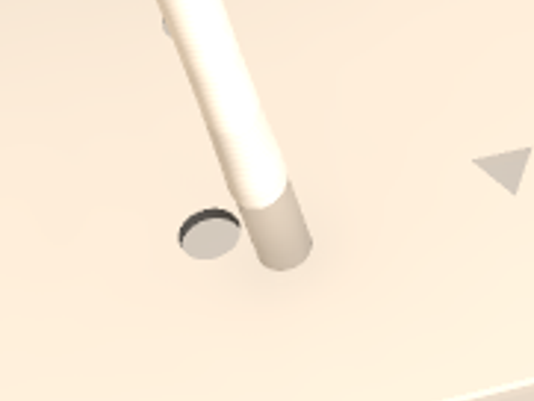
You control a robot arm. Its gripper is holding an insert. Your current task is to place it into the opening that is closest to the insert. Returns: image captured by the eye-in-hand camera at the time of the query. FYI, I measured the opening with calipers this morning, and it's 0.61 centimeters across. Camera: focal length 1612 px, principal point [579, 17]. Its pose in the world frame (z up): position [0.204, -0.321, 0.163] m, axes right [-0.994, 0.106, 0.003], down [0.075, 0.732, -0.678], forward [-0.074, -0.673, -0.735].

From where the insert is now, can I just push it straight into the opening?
Not yet. Tilt the insert's rear end 5° to the right and 6° nearer to the camera, pivoting on its leading end. Move the insert 7 mm to the left and 5 mm further from the camera. Then guide it straight in.

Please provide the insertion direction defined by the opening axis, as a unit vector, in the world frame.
[0.00, 0.00, -1.00]

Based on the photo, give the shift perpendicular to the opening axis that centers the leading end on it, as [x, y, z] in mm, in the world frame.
[7.5, -3.0, 0.0]

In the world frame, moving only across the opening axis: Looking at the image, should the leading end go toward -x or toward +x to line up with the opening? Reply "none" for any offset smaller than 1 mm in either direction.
+x

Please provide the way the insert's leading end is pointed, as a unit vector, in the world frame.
[-0.11, 0.09, -0.99]

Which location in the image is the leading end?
[285, 249]

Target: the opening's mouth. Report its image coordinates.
[209, 233]

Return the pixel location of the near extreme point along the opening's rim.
[215, 258]

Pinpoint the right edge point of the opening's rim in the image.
[240, 225]

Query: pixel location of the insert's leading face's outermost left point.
[259, 259]

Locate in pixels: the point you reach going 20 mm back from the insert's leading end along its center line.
[230, 106]

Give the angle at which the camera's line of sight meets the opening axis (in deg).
37°

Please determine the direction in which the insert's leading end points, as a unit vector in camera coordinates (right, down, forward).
[0.12, 0.73, 0.68]

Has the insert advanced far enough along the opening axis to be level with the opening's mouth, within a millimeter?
Yes

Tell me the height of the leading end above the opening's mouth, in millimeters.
1 mm

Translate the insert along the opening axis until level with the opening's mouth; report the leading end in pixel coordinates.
[286, 252]

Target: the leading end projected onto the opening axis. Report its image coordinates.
[208, 230]
